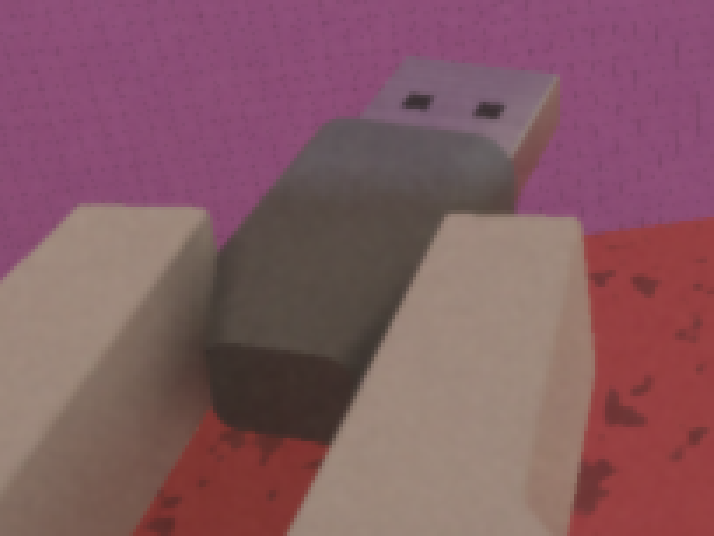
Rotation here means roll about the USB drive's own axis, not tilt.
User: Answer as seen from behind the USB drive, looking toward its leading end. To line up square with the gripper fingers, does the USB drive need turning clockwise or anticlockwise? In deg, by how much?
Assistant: anticlockwise, 4°
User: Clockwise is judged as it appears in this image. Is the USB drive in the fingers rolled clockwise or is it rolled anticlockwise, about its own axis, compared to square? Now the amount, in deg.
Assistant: clockwise, 4°
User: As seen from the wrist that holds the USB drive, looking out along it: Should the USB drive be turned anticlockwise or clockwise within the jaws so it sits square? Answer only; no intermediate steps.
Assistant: anticlockwise
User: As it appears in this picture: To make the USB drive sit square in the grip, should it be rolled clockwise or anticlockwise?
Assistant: anticlockwise
